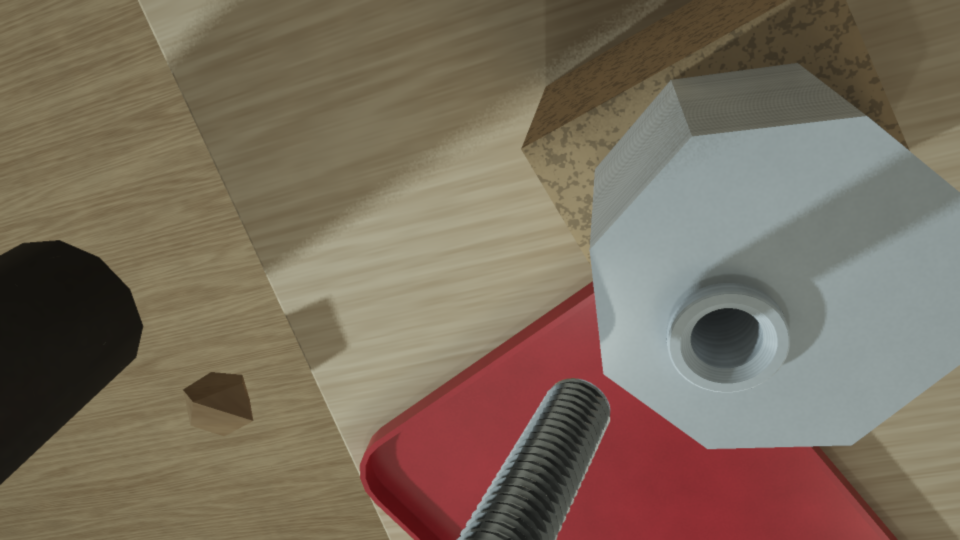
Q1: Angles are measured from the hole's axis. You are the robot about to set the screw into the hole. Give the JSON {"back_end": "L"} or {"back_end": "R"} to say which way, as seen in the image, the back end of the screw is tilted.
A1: {"back_end": "L"}
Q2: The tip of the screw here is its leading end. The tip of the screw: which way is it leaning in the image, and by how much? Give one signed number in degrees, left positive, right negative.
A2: -14°
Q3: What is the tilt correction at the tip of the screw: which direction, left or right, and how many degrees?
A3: Left, 14°
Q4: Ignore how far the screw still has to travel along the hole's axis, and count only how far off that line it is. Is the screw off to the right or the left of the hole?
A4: It's off to the left.
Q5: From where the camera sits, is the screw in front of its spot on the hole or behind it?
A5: behind
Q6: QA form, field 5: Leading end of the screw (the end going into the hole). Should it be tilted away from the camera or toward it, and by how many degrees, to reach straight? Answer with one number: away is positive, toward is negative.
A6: -3°
